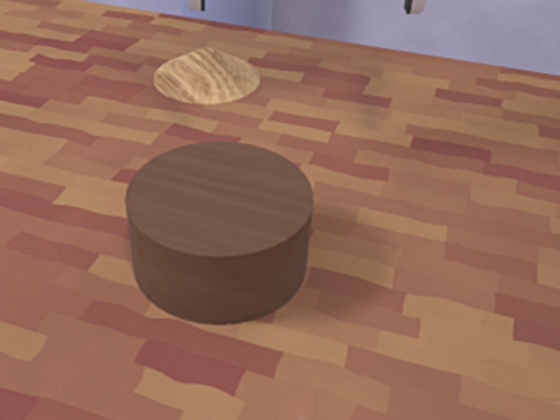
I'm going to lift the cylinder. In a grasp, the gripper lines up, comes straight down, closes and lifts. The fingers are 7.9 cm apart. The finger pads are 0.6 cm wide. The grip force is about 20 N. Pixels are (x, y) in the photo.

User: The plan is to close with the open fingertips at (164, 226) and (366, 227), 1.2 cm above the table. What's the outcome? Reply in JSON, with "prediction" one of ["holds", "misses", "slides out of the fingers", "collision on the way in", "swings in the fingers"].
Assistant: {"prediction": "collision on the way in"}
